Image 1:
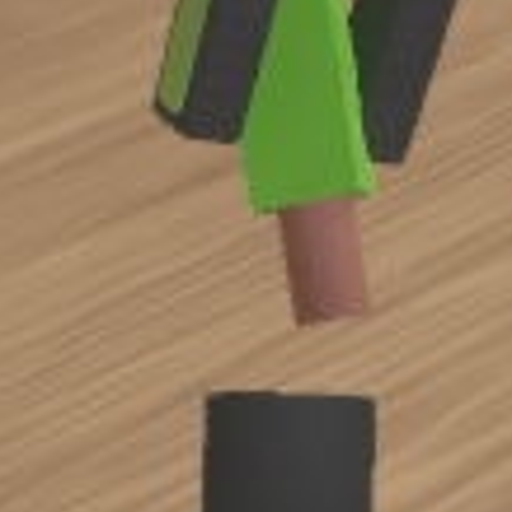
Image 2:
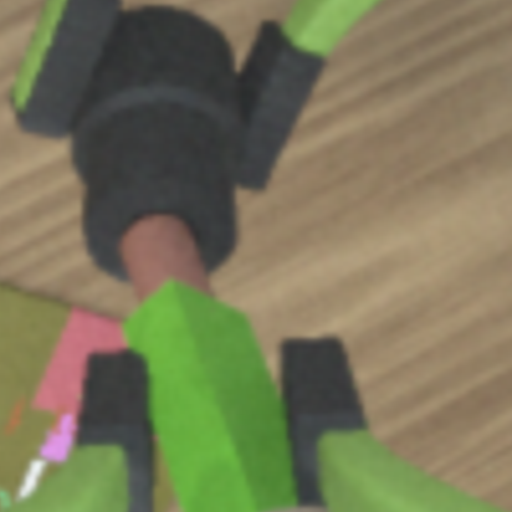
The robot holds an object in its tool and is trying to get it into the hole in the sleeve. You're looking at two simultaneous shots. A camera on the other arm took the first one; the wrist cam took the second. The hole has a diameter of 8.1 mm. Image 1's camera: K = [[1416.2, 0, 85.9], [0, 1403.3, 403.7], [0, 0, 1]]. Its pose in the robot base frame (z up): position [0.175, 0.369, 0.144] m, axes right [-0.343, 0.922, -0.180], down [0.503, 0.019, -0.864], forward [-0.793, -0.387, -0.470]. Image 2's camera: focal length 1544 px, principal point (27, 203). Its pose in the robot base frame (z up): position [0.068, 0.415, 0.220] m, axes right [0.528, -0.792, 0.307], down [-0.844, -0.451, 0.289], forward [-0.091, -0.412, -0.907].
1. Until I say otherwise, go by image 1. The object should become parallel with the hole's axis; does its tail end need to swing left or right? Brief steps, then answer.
Tip at (333, 319)
20 mm back along its center line: (298, 109)
If it were straight, that would be at (339, 110)
The difference has a component of 40.8 px left
At about 10.78 px/mm, that's 40.8 / 10.78 = 3.8 mm
Its tail end leans asin(3.8 / 20) = 11° that way, so its tip points right
Final answer: right

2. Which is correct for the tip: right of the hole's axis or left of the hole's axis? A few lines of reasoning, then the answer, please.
Tip at (333, 319), hole at (289, 396)
Gap along the axis ≈ 7.2 mm
Pushed straight in, it lands at (331, 394)
Its miss has a component of 41.1 px right
Scale that way ≈ 10.53 px/mm
Offset = 41.1 / 10.53 = 3.9 mm
Final answer: right

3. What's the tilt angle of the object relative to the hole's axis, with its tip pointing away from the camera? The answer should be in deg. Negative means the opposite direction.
7

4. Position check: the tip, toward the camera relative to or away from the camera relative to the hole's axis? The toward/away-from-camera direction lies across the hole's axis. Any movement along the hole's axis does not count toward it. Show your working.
Image 1: tip at (333, 319), hole at (289, 396)
Image 2: tip at (154, 240), hole at (160, 236)
Let g be the gap along the axis, d the offset away from image 1's camera, and s the offset to the right in image 1
s ≈ 3.9 mm
In image 1 it looks 7.4 mm out along the axis: 1.0 g - 0.04 d = 7.4
In image 2 it looks 0.4 mm out along the axis: 0.72 g + 0.61 d - 0.34 s = 0.4
Solving: g = 7.2 mm, d = -5.6 mm
Final answer: toward
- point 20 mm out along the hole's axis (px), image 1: (295, 196)
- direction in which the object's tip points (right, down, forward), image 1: [0.17, 0.98, 0.06]
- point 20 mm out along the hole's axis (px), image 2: (167, 382)
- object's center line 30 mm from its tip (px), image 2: (242, 475)
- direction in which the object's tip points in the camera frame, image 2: [-0.19, -0.66, 0.72]
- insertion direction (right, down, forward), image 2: [0.03, -0.70, 0.71]
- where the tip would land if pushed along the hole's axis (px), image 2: (152, 190)
